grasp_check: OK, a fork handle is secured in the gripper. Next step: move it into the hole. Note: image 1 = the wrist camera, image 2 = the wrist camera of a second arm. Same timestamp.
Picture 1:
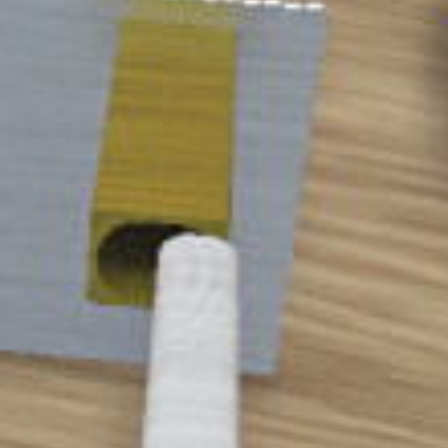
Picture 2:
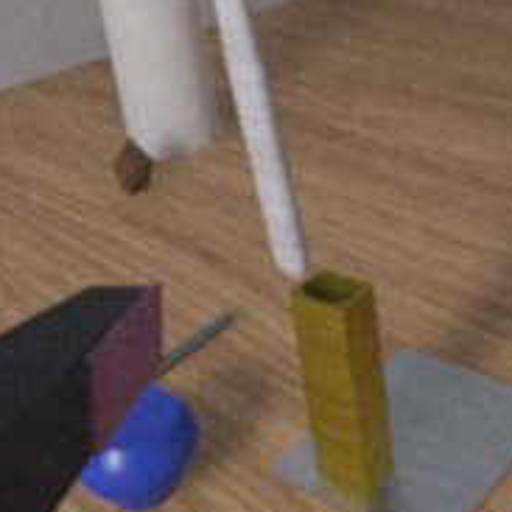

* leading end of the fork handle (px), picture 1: [199, 248]
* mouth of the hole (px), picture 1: [157, 263]
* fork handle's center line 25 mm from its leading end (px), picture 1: [195, 329]
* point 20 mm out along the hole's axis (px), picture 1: [150, 337]
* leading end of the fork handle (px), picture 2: [295, 271]
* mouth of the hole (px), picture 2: [331, 288]
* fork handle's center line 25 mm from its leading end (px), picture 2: [277, 195]
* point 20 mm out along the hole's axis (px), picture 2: [322, 226]
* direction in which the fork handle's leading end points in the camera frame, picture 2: [0.14, 0.89, 0.43]
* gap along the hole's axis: 7.7 mm
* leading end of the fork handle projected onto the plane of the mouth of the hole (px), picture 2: [299, 295]
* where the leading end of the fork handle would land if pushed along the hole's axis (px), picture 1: [200, 221]

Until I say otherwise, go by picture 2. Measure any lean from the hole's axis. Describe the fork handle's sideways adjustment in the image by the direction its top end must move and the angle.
Right, 4°

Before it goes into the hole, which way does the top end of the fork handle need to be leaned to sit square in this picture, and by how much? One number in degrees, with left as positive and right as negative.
-4°

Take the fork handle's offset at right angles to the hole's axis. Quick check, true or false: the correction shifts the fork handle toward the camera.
False

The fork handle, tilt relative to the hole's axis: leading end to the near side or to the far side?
far side

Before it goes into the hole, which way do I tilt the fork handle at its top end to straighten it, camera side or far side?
Far side
